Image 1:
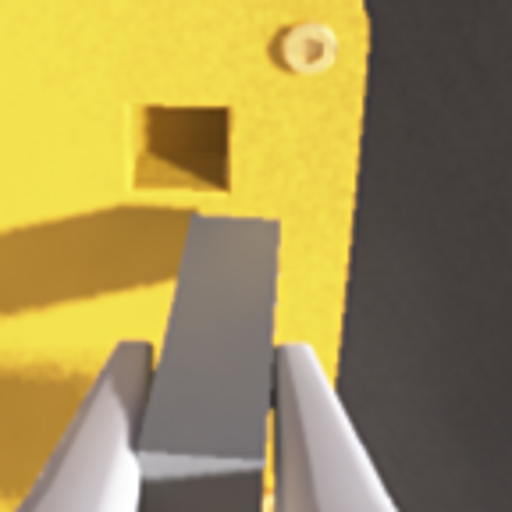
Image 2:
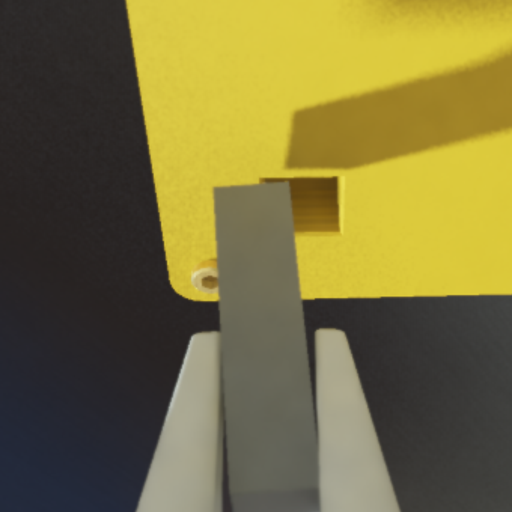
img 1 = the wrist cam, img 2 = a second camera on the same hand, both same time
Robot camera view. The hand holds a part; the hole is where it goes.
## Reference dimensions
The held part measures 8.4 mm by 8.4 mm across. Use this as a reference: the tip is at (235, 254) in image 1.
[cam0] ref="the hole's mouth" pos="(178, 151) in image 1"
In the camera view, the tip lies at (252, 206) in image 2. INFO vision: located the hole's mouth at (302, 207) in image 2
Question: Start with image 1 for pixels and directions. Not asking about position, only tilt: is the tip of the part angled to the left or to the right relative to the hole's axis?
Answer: Right
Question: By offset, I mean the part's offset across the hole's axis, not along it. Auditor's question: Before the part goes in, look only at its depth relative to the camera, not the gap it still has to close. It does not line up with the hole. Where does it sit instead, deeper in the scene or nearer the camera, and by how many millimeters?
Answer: Deeper in the scene, 7.1 mm
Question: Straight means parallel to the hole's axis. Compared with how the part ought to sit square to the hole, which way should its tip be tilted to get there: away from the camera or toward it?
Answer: Toward it
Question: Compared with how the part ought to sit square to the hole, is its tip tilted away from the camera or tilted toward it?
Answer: Away from the camera
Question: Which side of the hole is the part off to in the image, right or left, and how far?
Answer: Right, 5.8 mm
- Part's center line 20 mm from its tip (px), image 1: (218, 372)
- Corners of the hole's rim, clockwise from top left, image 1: (129, 106), (228, 109), (226, 193), (131, 191)
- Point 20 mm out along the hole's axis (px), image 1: (168, 271)
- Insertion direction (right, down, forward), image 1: [0.03, -0.46, 0.89]
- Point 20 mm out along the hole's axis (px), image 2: (305, 335)
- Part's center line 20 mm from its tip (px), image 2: (264, 359)
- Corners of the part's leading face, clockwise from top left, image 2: (212, 185), (288, 180), (289, 226), (217, 231)
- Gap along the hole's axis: 7.0 mm
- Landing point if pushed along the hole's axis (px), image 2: (253, 164)
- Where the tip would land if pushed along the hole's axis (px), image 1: (235, 215)
